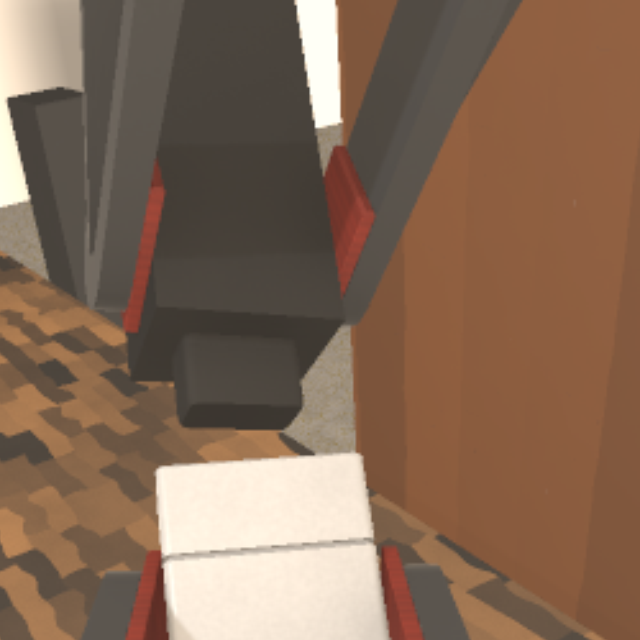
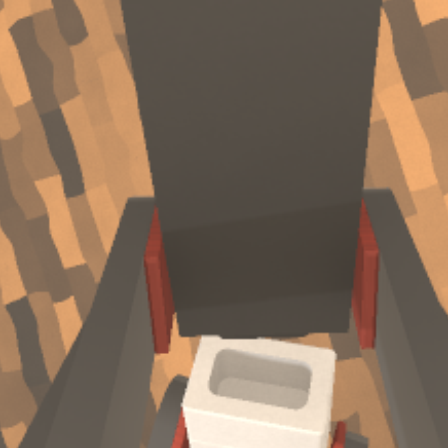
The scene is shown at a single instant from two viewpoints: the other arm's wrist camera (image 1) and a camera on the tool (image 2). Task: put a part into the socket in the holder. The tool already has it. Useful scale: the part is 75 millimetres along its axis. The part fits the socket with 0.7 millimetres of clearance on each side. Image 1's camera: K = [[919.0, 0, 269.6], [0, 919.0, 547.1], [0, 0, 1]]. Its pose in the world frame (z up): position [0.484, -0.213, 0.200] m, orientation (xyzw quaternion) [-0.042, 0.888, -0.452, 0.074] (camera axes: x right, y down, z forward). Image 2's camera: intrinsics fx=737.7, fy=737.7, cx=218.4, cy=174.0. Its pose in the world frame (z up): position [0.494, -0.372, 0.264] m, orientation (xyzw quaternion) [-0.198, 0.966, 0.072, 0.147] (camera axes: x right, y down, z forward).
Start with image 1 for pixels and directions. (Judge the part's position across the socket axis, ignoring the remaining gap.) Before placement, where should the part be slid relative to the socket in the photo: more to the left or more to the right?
It should be slid more to the right.

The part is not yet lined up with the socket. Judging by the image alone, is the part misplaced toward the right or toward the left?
Toward the left

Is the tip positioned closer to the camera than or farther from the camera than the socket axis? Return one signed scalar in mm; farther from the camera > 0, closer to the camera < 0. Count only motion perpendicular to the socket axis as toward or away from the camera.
4.7

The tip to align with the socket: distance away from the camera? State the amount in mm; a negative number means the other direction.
-4.7

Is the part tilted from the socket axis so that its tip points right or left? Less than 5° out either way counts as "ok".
ok

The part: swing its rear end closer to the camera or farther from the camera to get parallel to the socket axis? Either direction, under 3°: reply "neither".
neither

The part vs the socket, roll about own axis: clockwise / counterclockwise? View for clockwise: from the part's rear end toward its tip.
Counterclockwise
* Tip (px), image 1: (241, 417)
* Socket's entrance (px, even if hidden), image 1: (254, 483)
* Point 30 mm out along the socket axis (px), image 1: (231, 284)
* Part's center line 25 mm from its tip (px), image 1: (223, 262)
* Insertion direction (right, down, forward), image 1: [0.12, 0.95, -0.28]
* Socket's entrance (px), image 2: (260, 377)
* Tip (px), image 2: (262, 318)
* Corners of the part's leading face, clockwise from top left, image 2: (217, 301), (306, 298), (310, 337), (217, 339)
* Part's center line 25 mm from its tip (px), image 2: (259, 223)
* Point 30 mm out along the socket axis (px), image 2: (255, 275)
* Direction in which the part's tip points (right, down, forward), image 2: [0.06, 0.72, 0.69]
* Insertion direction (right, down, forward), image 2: [0.06, 0.72, 0.69]
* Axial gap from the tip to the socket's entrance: 11.8 mm
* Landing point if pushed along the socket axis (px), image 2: (264, 355)
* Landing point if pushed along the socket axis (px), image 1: (250, 495)

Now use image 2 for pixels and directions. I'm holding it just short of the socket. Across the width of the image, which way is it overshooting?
To the right.

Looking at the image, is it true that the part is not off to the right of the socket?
No
